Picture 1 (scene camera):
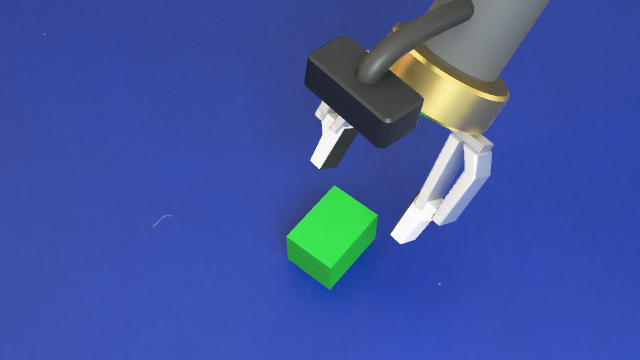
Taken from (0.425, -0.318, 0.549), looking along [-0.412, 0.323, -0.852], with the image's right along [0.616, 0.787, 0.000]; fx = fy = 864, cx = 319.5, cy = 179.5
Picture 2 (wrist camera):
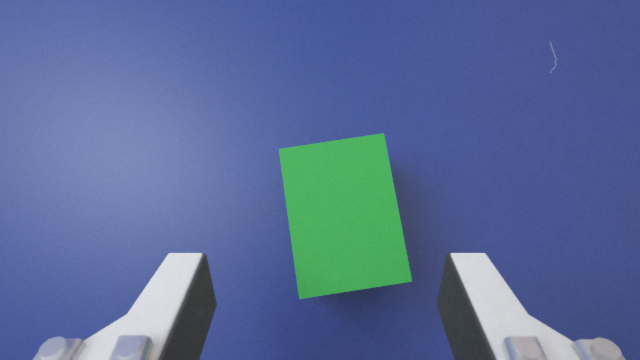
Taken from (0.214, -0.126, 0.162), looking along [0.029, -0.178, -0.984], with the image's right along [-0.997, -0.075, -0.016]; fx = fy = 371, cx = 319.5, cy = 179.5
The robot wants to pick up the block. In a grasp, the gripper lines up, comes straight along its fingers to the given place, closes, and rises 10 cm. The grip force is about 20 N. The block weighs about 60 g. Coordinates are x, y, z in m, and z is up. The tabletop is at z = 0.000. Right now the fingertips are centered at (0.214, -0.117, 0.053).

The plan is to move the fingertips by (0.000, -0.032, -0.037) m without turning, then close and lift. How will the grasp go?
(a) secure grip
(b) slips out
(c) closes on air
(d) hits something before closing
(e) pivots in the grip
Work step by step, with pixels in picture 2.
Open fingertips: (250, 189) and (414, 188)
Their height above the table: 0.016 m
Way in: clear.
The fingers overlap it by 0.031 m from their tips.
Width at the pads: 0.037 m
Once gripped, the pads press on it head-on.
Weight: about 60 g
Center of mass: (341, 216)
The pads can hold that.
Answer: a
